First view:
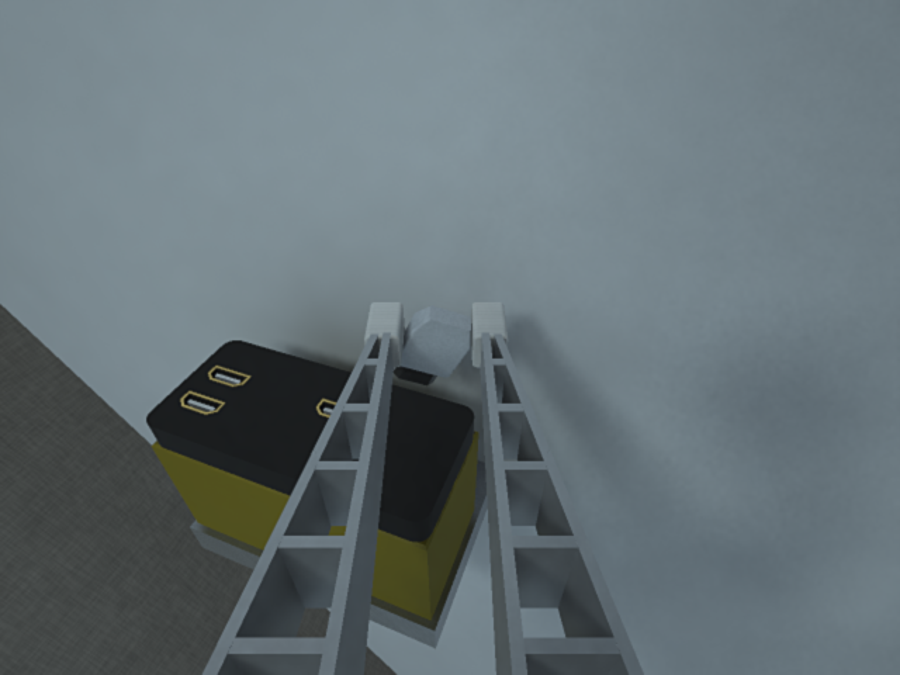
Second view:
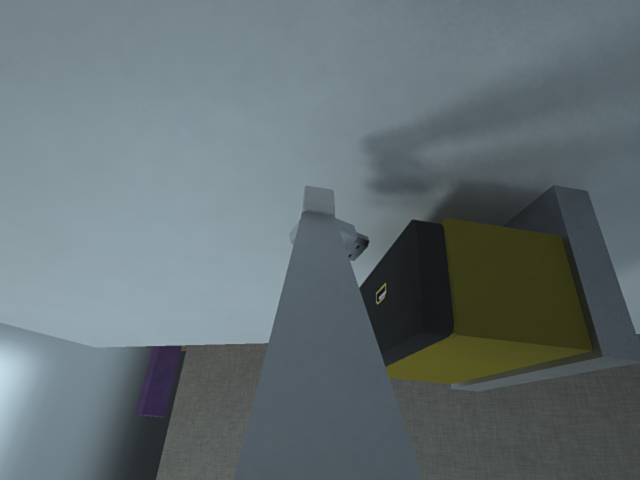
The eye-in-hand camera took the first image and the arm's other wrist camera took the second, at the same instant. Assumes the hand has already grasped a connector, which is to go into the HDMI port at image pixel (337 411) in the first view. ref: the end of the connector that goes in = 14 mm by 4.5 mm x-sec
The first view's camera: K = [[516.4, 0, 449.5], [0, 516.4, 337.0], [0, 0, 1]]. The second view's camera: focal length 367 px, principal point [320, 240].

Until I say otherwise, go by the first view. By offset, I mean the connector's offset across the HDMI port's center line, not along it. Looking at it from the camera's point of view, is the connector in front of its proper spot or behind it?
front

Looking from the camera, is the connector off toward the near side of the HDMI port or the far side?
Near side

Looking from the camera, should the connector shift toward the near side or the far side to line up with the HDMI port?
Far side

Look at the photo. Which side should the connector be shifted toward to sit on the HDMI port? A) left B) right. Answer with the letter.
A

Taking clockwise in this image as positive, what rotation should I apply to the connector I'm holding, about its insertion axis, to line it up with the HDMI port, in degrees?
+21°

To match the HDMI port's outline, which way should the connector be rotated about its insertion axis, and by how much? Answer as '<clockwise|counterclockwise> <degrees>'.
clockwise 21

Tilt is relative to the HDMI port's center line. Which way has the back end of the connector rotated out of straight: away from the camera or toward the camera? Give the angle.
Toward the camera, 16°

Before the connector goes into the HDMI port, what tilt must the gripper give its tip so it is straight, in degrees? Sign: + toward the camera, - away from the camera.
+16°

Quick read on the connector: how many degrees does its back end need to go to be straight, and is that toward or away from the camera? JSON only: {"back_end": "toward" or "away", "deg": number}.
{"back_end": "away", "deg": 16}

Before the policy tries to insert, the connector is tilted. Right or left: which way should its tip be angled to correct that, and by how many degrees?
Right, 20 degrees

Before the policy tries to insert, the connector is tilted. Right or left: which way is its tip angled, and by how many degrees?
Left, 20 degrees

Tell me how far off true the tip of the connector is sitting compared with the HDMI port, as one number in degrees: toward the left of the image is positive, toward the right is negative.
20°
